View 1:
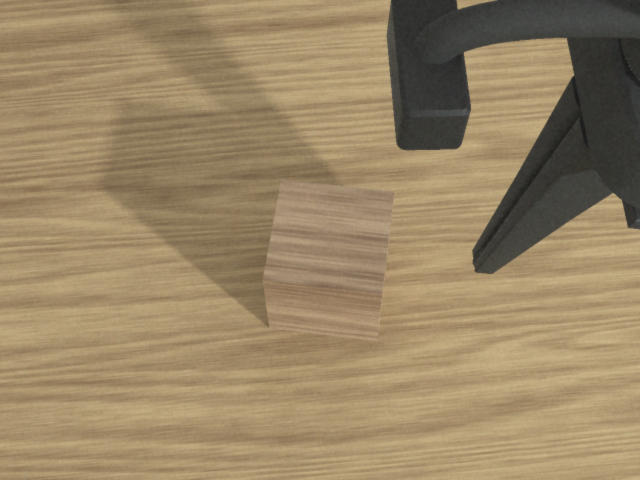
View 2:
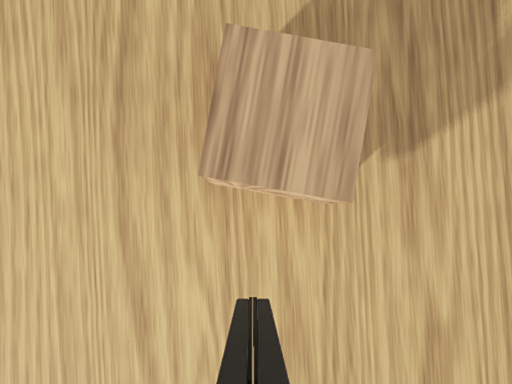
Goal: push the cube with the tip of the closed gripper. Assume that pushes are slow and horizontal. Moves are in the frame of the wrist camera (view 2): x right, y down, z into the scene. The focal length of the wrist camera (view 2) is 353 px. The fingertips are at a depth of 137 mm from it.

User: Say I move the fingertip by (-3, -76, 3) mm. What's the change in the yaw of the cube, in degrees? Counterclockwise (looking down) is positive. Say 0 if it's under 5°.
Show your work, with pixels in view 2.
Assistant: The push goes from (252, 307) to (245, 113).
In view 2, it goes mostly up.
The center of mass is at (282, 128). Projected to the push's height, it's at (285, 119).
The push's line passes left of the center of mass.
Pushing up, left of the center of mass, turns it clockwise.
Answer: -26

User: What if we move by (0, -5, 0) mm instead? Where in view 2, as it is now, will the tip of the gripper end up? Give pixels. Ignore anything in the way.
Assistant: (252, 294)
